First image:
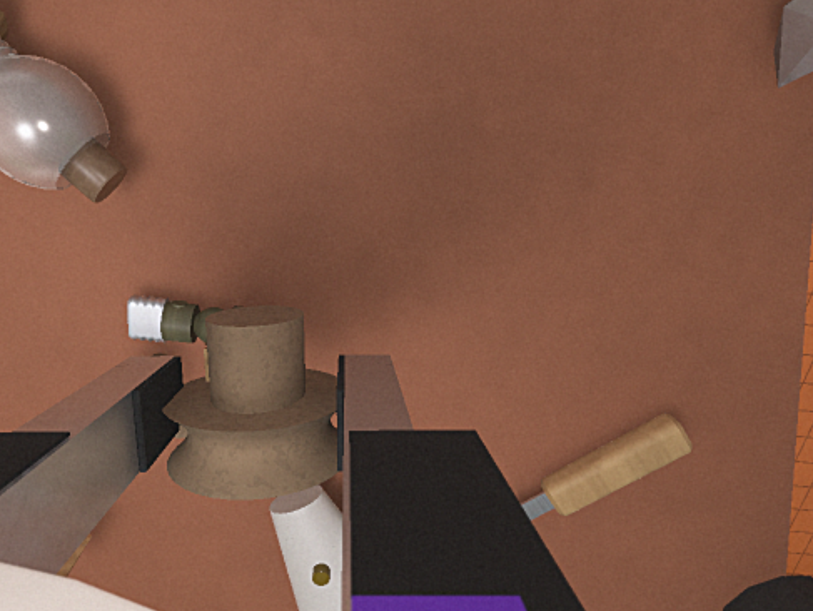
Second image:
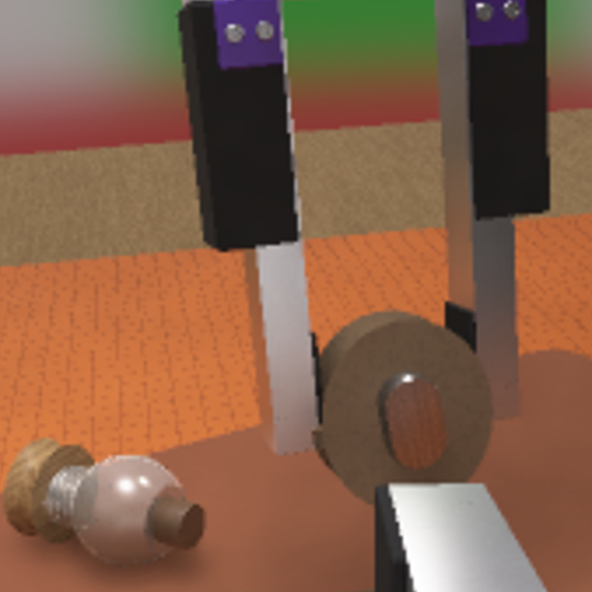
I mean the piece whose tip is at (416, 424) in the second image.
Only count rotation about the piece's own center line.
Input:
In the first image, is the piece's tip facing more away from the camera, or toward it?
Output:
away
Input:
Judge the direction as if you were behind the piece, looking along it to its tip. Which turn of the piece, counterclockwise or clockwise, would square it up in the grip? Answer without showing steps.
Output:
counterclockwise
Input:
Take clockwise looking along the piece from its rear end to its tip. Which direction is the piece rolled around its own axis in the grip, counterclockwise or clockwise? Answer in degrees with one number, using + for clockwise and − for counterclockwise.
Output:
7
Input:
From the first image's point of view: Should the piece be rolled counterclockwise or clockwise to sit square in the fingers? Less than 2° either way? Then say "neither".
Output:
counterclockwise
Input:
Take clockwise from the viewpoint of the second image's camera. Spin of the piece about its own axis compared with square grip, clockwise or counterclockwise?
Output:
counterclockwise
